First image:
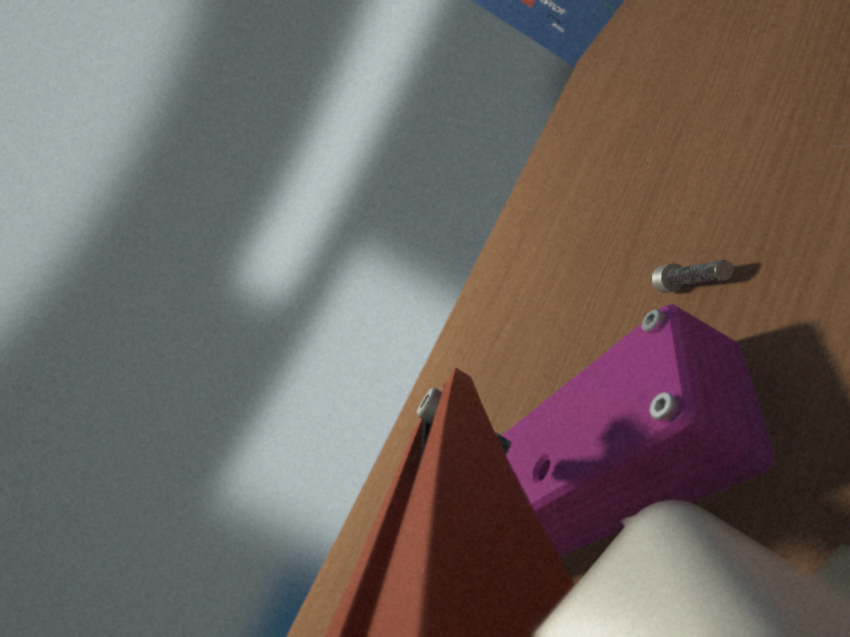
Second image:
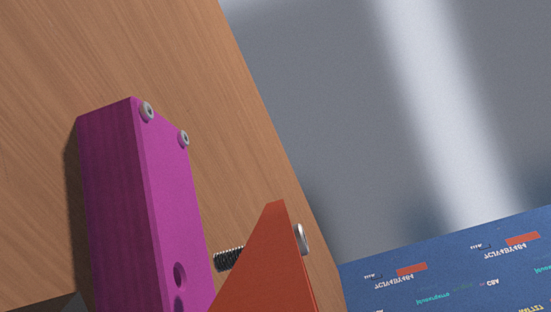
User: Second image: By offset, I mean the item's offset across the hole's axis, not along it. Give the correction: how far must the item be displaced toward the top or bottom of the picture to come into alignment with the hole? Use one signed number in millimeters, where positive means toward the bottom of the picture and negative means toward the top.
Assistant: +0.7 mm

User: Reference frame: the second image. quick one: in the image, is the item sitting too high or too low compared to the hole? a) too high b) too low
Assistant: a

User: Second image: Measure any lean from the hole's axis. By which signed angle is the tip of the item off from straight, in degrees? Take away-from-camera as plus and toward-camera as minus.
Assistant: -3°
